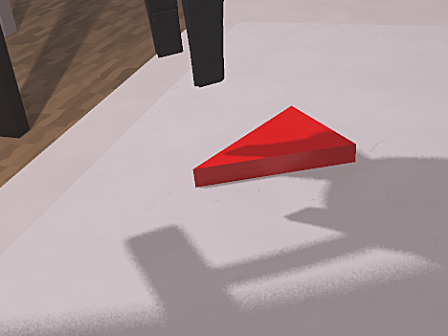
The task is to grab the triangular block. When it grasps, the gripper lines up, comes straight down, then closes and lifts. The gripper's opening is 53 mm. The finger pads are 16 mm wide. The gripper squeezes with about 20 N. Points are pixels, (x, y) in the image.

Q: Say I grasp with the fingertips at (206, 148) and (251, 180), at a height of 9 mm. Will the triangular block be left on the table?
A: No.
